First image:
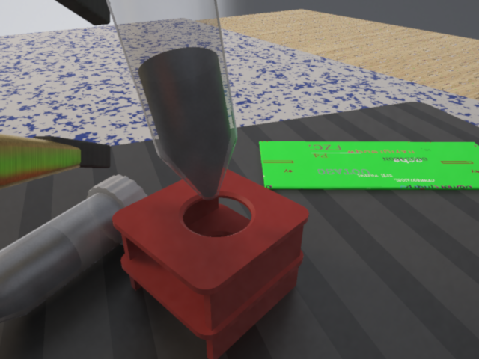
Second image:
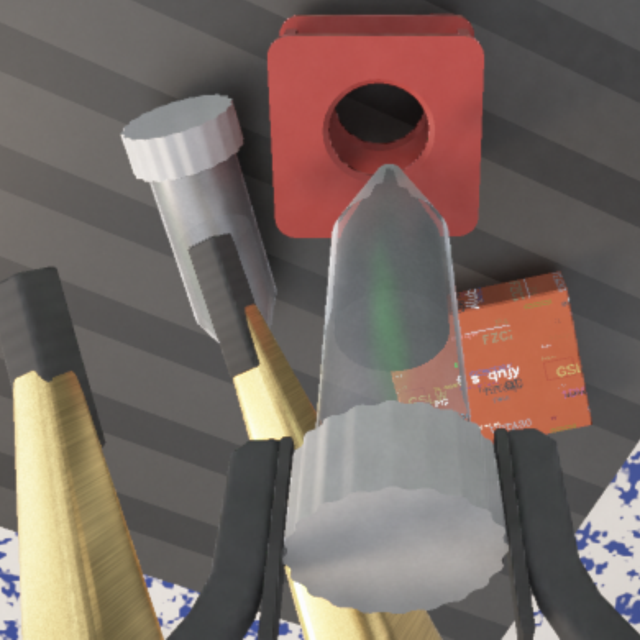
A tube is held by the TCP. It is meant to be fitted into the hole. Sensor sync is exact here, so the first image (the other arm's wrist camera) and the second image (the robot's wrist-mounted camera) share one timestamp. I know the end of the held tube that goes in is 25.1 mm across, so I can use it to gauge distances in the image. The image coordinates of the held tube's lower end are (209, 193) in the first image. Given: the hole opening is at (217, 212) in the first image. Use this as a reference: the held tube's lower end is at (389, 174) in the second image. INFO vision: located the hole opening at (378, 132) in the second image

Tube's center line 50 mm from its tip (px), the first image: (175, 53)
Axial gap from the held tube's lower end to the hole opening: 12.3 mm
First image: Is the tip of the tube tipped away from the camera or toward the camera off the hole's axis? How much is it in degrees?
Away, 9 deg
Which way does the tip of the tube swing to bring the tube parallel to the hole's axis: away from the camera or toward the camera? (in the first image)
Toward
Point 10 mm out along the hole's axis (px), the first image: (216, 189)
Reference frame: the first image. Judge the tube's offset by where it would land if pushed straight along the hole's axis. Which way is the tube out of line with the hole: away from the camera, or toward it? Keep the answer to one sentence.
It is out of line toward the camera.
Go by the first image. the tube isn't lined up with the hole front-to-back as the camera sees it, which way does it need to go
back, away from the camera
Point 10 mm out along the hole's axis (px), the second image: (378, 148)
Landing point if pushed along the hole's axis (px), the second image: (389, 153)
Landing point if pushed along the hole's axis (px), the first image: (210, 222)
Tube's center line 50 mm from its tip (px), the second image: (392, 344)
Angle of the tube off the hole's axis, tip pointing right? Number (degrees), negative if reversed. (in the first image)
8
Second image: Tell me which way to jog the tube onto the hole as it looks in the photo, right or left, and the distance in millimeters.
Left, 2.8 millimeters
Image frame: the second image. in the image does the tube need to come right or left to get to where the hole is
left
